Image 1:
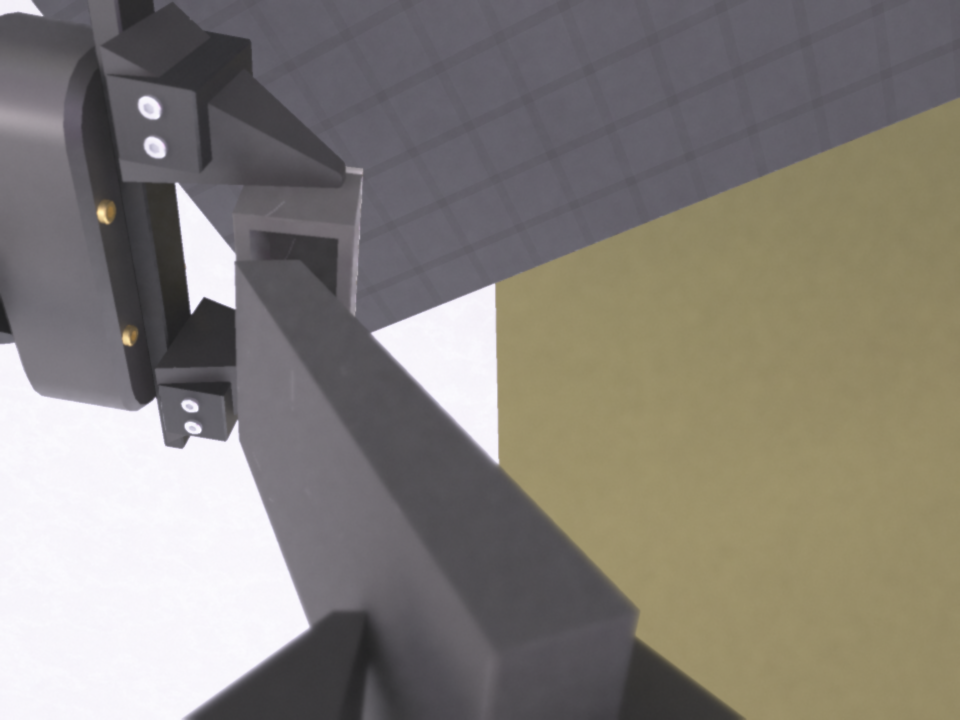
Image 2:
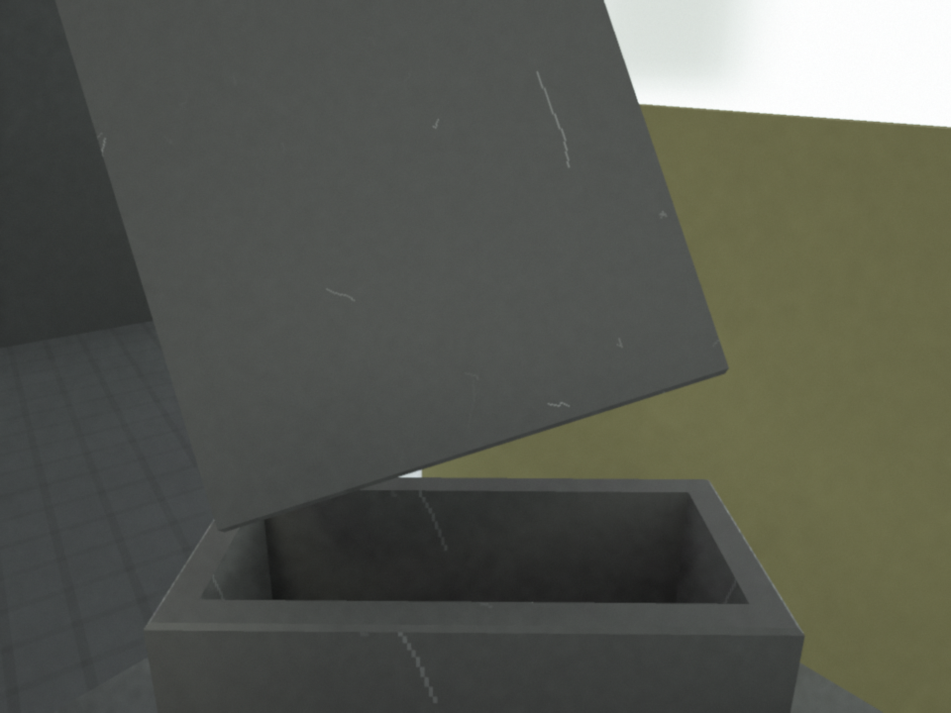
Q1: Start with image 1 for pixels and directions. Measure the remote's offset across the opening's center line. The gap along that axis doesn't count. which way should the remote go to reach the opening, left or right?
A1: right
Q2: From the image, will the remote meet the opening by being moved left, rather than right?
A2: No
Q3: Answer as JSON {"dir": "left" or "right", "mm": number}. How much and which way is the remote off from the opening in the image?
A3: {"dir": "left", "mm": 4.0}
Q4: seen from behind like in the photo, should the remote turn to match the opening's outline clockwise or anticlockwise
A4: anticlockwise
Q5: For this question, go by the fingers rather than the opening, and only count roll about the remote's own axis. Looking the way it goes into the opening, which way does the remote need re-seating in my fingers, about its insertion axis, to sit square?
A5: Counterclockwise
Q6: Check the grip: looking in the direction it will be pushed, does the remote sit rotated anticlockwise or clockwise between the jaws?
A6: It sits rotated clockwise between the jaws.
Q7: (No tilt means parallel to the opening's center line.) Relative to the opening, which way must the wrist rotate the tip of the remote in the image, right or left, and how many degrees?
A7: Right, 16.3 degrees
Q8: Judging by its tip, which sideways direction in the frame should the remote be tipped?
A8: Right
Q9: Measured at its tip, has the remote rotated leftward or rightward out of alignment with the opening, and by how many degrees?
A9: Leftward, 16.3°
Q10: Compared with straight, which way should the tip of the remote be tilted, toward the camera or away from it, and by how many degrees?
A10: Toward the camera, 23.1°
